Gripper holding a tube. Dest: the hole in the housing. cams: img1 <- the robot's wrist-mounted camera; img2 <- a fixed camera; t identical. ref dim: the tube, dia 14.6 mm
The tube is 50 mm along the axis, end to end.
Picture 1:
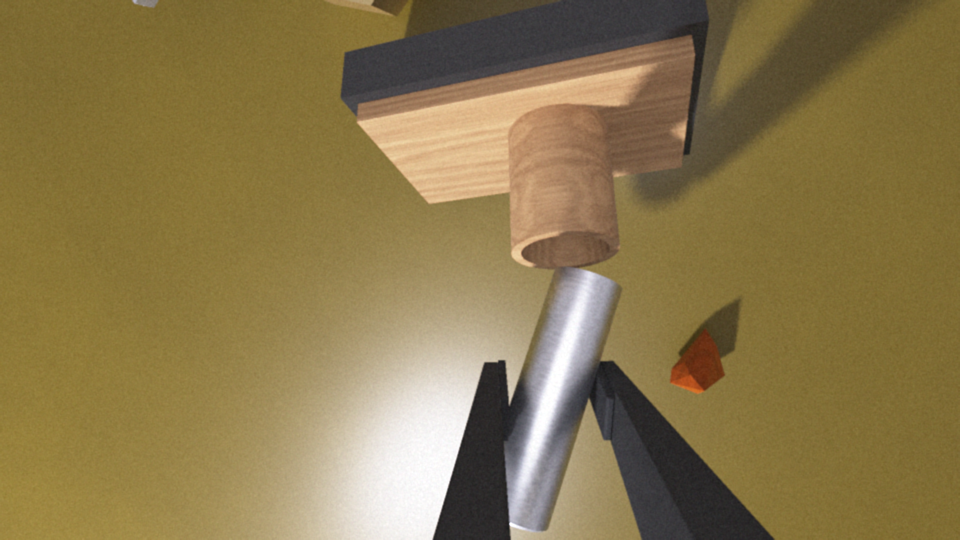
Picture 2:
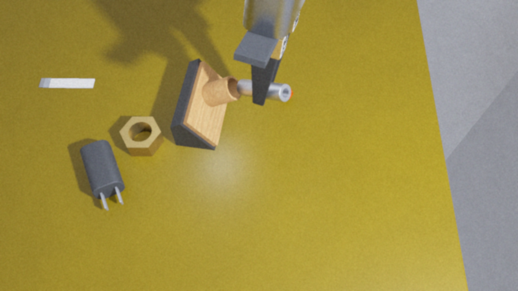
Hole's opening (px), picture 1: [564, 252]
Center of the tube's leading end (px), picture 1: [588, 279]
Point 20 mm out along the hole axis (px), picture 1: [571, 349]
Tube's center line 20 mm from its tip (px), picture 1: [558, 370]
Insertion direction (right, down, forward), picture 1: [-0.01, -0.95, 0.33]
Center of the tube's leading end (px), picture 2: [242, 87]
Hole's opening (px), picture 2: [233, 87]
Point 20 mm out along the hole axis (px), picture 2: [252, 82]
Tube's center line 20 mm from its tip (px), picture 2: [259, 89]
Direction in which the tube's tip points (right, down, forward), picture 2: [-0.73, -0.18, 0.66]
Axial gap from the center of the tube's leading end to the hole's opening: 4 mm
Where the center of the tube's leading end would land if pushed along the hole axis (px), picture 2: [238, 88]
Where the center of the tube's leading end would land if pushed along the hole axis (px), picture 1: [586, 259]
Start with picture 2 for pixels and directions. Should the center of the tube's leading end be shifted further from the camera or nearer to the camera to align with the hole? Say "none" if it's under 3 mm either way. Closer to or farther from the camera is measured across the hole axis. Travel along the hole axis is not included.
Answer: Nearer
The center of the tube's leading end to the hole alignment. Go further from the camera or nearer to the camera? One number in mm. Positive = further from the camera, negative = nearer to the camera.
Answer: -7
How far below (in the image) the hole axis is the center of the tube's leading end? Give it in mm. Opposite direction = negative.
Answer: 2
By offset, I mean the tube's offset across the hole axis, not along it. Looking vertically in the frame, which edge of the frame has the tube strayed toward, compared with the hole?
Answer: The bottom edge
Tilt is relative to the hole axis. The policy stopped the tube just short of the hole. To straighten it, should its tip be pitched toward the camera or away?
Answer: Its tip should be pitched toward the camera.
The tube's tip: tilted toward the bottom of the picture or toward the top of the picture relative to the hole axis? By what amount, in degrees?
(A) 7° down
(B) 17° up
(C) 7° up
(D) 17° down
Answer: B
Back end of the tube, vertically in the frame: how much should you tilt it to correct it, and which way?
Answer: 17°, up
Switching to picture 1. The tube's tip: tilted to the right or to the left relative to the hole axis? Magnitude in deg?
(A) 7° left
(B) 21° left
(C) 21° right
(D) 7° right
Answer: C
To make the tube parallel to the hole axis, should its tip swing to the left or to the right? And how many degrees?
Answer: 21° left
